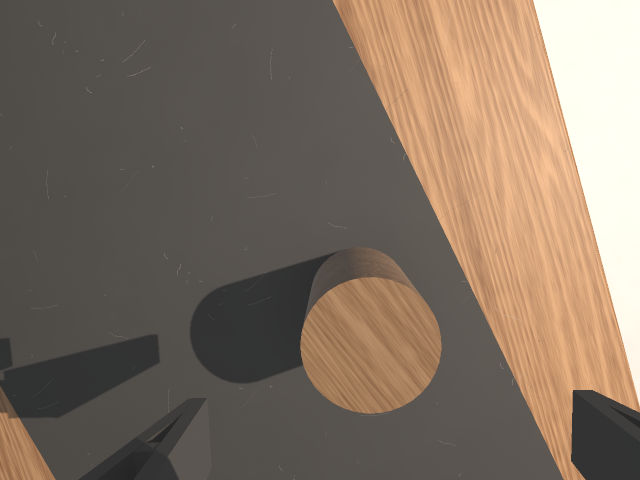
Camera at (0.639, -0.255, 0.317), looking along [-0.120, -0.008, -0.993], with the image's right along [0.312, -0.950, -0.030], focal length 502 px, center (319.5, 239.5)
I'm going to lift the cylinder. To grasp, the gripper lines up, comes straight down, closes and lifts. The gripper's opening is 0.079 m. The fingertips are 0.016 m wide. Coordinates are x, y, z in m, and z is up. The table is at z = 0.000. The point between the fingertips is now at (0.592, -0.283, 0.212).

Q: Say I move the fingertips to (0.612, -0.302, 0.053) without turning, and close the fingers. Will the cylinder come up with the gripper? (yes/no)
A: no

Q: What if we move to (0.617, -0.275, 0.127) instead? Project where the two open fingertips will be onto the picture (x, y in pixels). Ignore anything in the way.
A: (262, 255) and (469, 249)

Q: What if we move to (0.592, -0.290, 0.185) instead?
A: (256, 391) and (548, 385)

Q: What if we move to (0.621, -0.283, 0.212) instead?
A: (248, 311) and (623, 300)

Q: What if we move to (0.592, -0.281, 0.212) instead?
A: (200, 429) and (563, 423)
